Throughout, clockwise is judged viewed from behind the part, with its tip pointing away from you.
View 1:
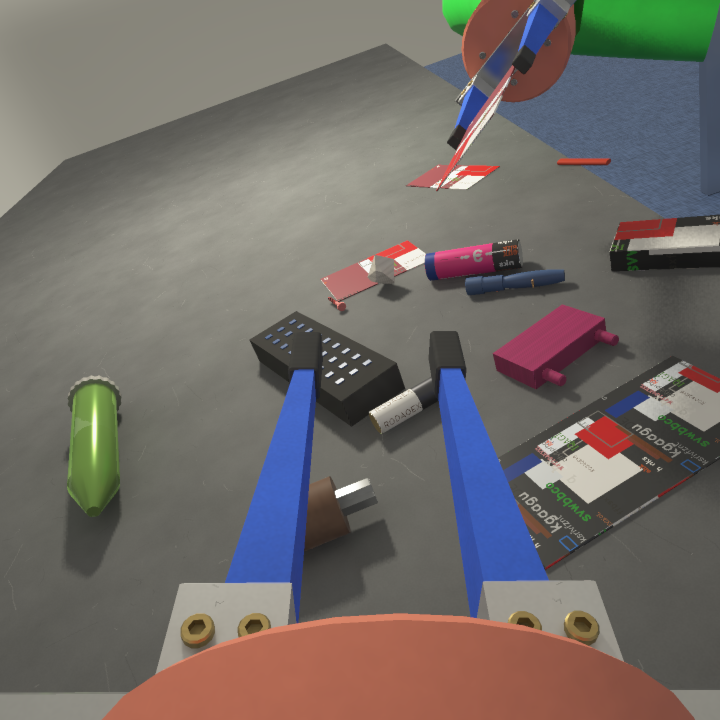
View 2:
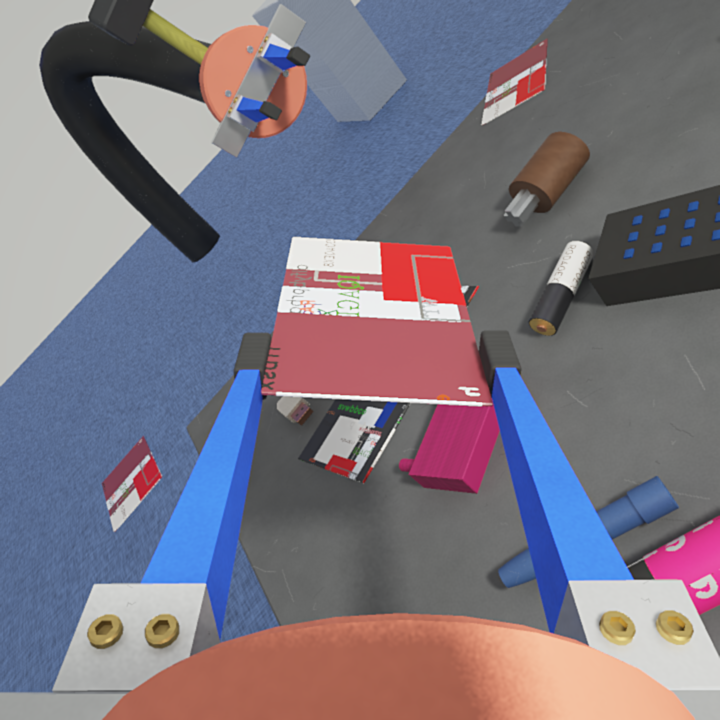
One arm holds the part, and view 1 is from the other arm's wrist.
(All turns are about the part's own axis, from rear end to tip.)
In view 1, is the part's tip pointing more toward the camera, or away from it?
toward

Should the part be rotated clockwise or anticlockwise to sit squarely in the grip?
anticlockwise

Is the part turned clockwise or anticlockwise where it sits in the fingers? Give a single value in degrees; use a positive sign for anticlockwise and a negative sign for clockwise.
-4
